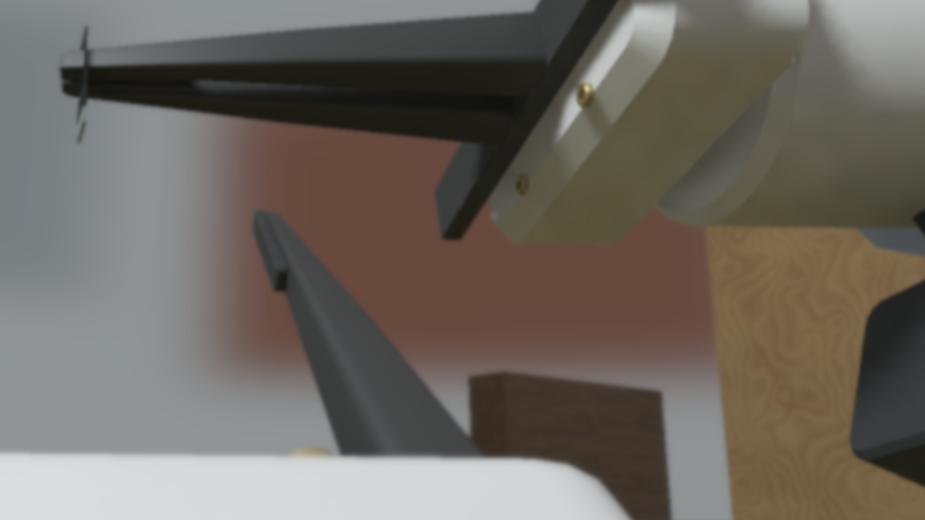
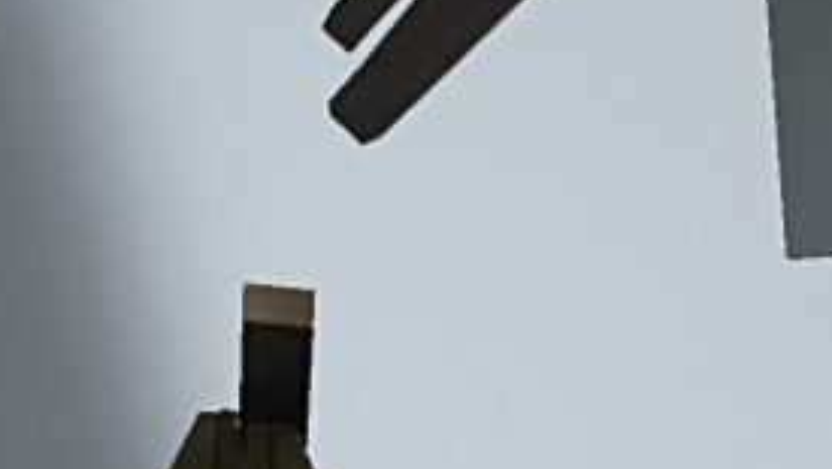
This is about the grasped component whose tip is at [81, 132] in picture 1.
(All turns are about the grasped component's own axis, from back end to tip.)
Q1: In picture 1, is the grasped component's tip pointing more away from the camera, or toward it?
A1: Toward
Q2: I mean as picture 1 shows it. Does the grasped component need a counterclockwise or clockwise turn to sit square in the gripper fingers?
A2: Counterclockwise
